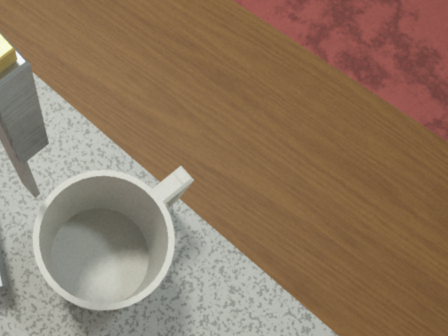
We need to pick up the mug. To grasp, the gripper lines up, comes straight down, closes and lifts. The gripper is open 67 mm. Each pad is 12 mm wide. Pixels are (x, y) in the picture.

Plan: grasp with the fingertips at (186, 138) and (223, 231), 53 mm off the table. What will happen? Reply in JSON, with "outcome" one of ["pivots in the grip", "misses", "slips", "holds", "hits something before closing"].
{"outcome": "misses"}
